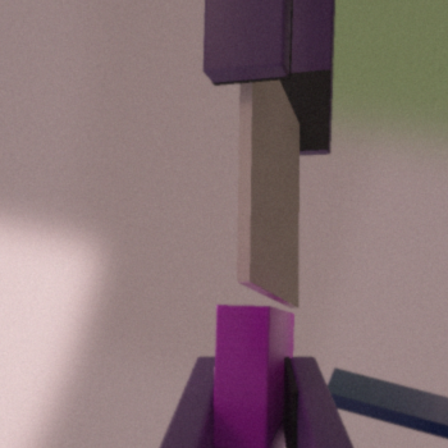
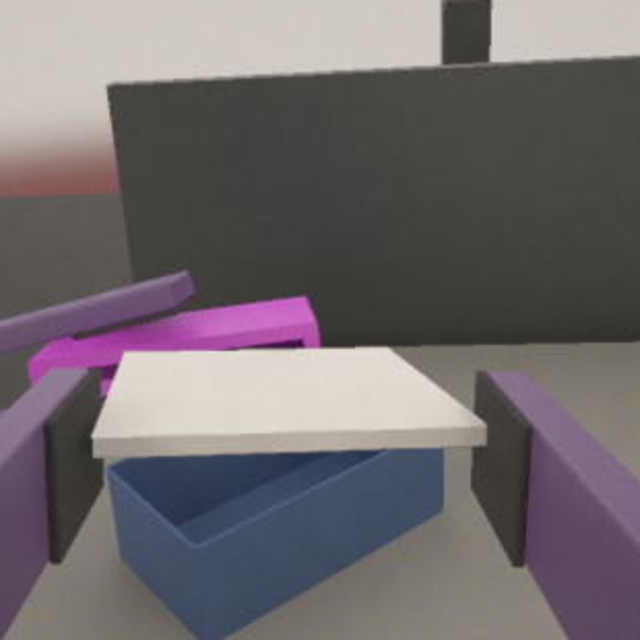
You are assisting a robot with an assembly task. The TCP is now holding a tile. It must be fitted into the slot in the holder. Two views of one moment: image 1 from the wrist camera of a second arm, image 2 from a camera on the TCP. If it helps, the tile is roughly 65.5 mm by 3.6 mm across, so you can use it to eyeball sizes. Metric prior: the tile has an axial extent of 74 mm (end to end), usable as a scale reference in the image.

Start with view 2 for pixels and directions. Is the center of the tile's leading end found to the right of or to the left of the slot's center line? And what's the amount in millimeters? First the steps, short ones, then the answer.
Leading end at (258, 357), slot at (176, 363)
Gap along the axis ≈ 4.7 mm
Pushed straight in, it lands at (258, 352)
Its miss has a component of 82.2 px right
Scale that way ≈ 3.95 px/mm
Offset = 82.2 / 3.95 = 20.8 mm
Answer: Right, 20.8 mm
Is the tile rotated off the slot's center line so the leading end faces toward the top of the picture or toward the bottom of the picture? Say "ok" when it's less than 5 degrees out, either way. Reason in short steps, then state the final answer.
Leading end at (258, 357)
50 mm back along its center line: (279, 406)
If it were straight, that would be at (261, 416)
The difference has a component of 9.4 px toward the top of the picture
At about 5.04 px/mm, that's 9.4 / 5.04 = 1.9 mm
Its back end leans asin(1.9 / 50) = 2° that way, so its leading end points toward the bottom of the picture
Answer: ok
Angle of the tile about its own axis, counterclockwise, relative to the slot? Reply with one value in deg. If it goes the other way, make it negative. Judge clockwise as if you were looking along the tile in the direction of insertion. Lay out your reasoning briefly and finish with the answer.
Across its leading end, its midline runs from (124, 359) to (387, 354)
Matched to the slot, that would run from (126, 377) to (386, 337)
So it's rolled about 8° clockwise
Answer: -8
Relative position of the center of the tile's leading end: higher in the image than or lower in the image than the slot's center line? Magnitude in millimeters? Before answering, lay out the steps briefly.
Leading end at (258, 357), slot at (176, 363)
Gap along the axis ≈ 4.7 mm
Pushed straight in, it lands at (258, 352)
Its miss has a component of 10.2 px toward the top of the picture
Scale that way ≈ 3.84 px/mm
Offset = 10.2 / 3.84 = 2.7 mm
Answer: Higher, 2.7 mm
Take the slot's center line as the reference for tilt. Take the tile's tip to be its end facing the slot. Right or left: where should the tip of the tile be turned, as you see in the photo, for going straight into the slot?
right
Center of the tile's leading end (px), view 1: (273, 297)
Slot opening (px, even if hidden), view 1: (264, 310)
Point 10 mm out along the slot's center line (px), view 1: (265, 275)
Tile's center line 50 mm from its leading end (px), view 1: (274, 149)
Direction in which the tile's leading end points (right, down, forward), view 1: [-0.01, 0.99, -0.11]
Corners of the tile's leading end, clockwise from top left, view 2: (124, 352), (387, 347), (387, 361), (125, 366)
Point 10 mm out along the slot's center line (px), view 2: (172, 373)
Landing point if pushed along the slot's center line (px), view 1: (273, 312)
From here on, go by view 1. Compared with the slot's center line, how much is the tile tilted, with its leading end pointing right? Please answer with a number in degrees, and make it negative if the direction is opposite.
+1
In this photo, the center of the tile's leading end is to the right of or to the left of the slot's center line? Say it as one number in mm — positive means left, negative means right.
-2.6
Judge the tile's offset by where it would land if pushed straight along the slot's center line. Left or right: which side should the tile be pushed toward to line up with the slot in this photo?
left
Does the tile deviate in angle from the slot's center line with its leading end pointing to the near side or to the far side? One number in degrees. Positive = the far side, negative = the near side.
-4
